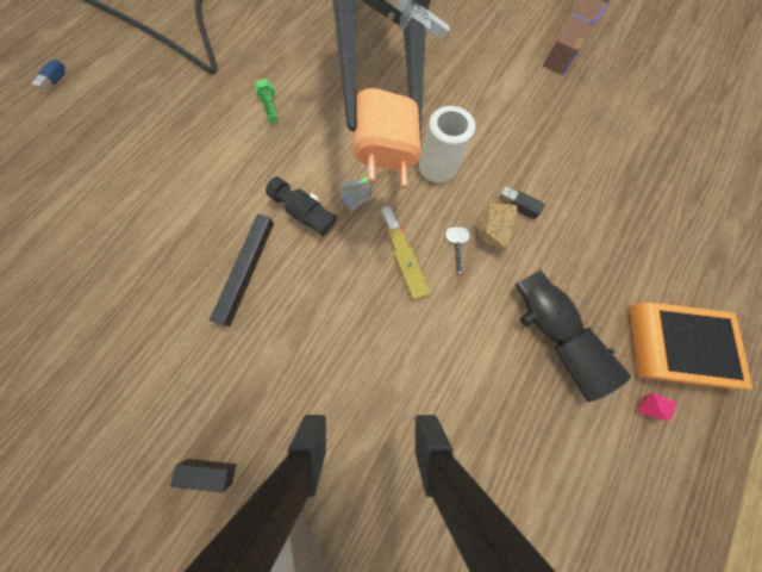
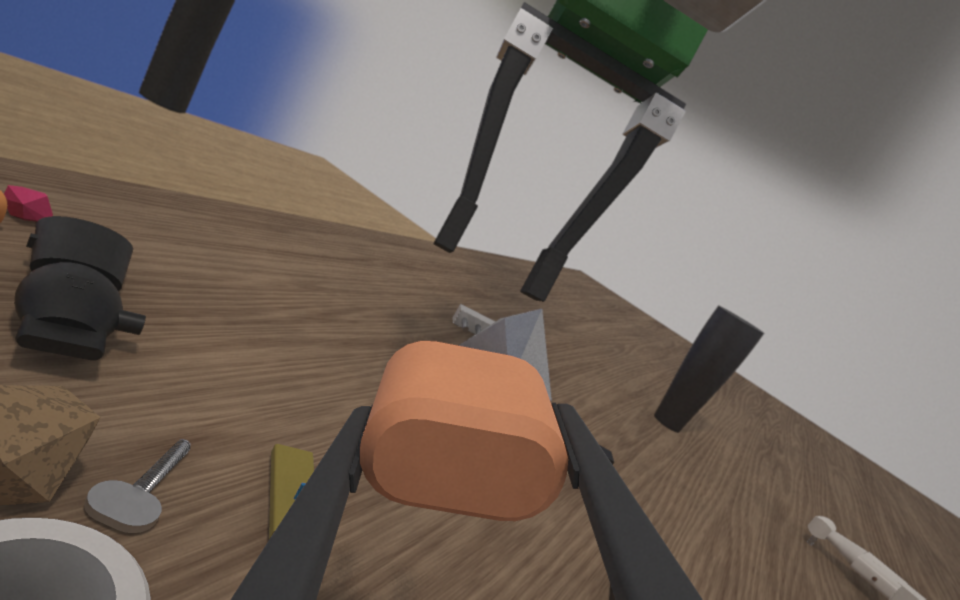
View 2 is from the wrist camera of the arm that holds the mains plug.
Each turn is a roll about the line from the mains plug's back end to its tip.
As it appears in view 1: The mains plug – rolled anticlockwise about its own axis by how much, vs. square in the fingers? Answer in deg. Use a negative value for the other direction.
12

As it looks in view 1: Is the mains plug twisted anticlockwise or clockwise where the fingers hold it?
anticlockwise

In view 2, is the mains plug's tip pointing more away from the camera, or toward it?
away

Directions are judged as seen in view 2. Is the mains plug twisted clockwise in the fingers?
yes
